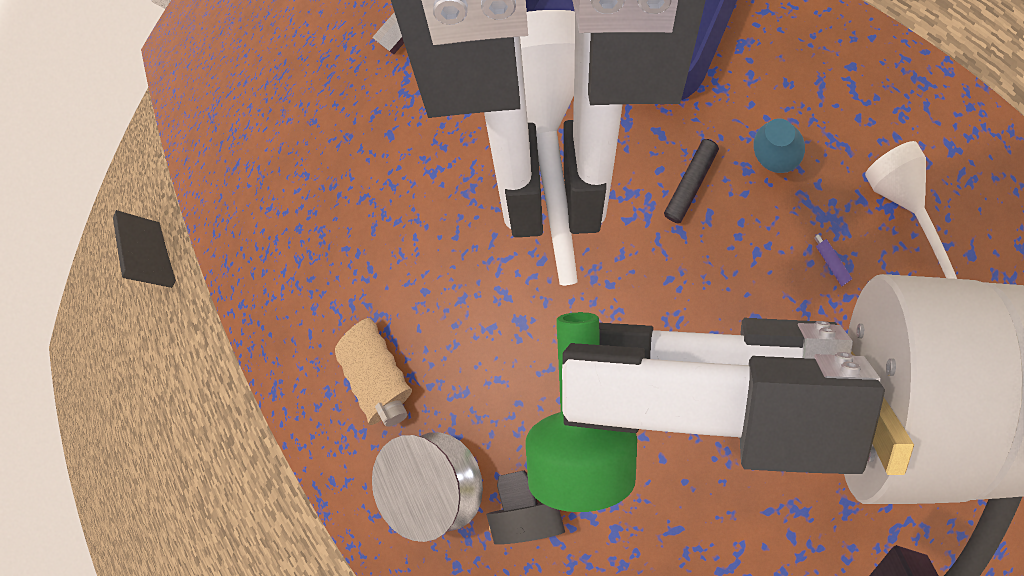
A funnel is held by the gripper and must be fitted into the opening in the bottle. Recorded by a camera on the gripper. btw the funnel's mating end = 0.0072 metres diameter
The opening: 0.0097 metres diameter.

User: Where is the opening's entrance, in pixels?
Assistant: (577, 317)

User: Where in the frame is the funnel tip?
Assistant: (568, 282)

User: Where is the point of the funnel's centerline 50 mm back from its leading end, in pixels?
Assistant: (543, 124)

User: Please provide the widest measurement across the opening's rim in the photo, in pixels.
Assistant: 29 px

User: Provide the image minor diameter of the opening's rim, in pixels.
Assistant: 8 px

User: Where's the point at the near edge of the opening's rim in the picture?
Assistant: (577, 321)

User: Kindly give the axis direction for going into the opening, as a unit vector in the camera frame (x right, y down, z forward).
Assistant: [0.07, 0.97, 0.23]

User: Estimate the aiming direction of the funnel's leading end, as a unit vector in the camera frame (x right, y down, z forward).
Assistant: [0.17, 0.96, 0.24]

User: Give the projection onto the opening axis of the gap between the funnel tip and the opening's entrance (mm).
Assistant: 12 mm

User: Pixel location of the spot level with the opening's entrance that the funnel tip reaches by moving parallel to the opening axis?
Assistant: (570, 319)

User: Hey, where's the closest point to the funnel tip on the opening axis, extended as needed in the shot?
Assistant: (575, 281)

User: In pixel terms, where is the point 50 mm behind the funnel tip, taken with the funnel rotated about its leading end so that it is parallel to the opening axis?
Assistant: (558, 123)

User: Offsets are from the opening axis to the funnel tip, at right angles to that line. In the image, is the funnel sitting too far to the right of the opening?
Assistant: No

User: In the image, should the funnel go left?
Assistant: No

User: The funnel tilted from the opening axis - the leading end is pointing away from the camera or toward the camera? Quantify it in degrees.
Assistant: away, 1.7°

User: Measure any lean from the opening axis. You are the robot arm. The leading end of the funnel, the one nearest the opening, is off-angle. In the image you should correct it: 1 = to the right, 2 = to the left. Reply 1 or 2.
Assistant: 2

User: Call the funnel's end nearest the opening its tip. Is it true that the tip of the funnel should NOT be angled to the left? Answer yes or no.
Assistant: no

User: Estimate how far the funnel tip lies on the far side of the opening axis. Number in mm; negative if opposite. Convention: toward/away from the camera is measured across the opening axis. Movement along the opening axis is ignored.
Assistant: -2

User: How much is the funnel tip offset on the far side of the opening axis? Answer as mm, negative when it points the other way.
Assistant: -2
